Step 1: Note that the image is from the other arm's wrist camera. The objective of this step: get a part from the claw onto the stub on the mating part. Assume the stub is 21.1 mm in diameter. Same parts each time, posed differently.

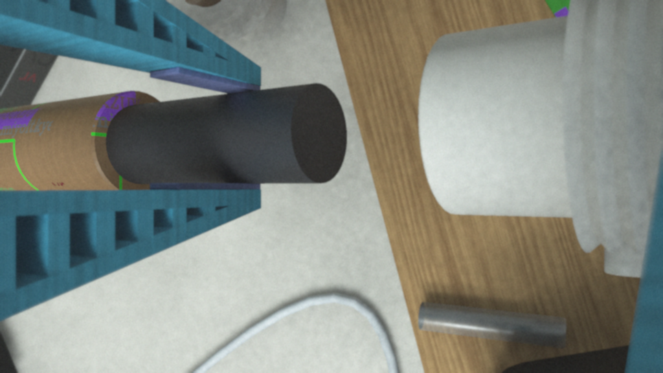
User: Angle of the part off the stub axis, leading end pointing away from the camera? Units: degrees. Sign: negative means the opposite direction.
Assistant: 0
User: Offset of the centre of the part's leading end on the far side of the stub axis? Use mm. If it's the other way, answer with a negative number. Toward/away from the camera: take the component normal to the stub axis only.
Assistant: 0.0
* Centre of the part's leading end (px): [454, 125]

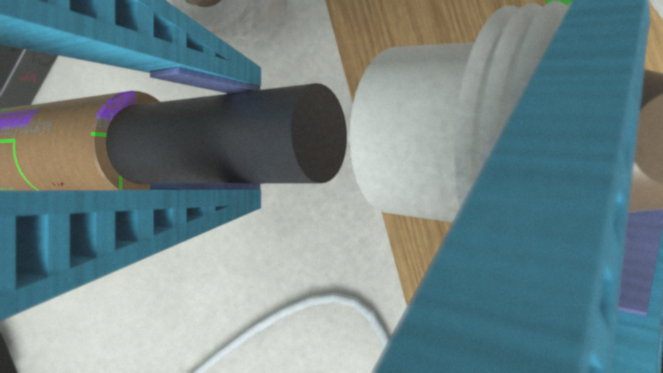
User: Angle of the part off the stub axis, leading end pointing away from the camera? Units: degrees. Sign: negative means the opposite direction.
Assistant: 5
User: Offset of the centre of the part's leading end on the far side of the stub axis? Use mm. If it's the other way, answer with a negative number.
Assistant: 2.0
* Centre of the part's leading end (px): [396, 131]

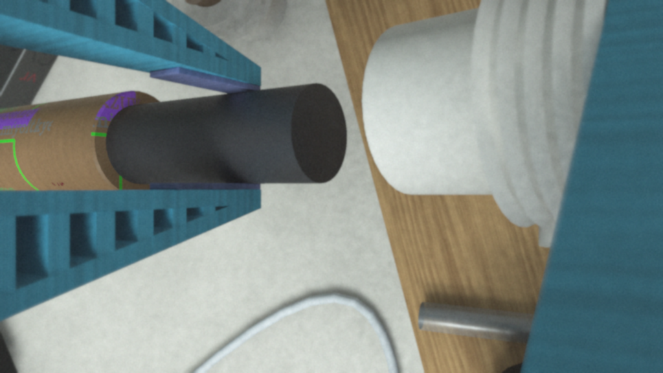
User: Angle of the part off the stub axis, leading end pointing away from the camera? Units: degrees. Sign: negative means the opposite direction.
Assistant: 5
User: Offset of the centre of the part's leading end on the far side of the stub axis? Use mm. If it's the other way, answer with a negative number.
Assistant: 2.1
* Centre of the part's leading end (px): [409, 110]

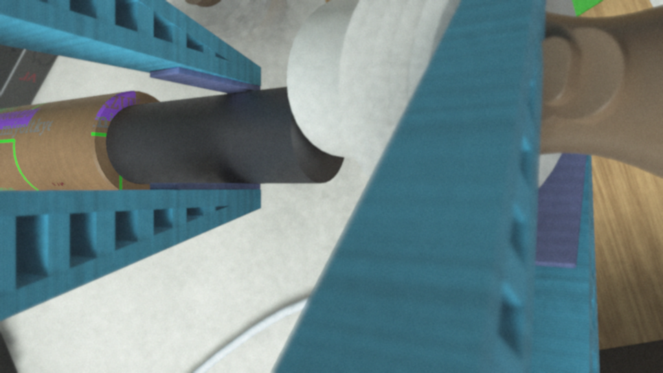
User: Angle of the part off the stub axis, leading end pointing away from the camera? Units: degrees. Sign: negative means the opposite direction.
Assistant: 19
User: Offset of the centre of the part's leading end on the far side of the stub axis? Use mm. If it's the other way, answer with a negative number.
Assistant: 4.2
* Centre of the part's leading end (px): [350, 79]
